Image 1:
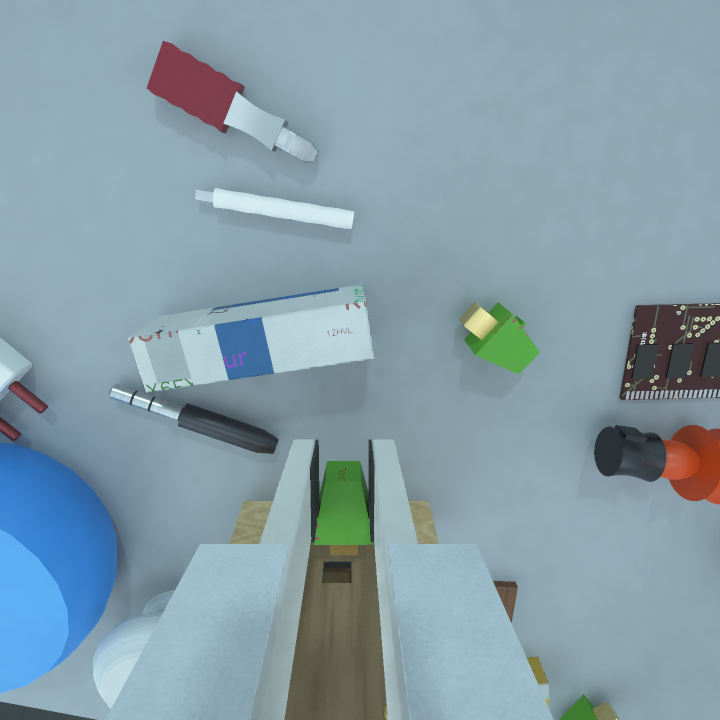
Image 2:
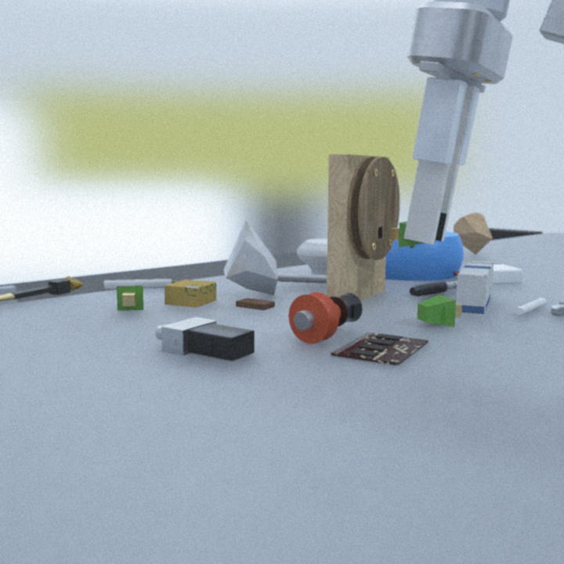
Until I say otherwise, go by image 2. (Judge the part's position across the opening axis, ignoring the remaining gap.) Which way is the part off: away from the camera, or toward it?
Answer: toward
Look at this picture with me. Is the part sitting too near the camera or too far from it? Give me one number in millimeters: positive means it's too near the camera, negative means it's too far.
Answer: +2.5 mm
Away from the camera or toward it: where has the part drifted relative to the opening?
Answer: Toward it
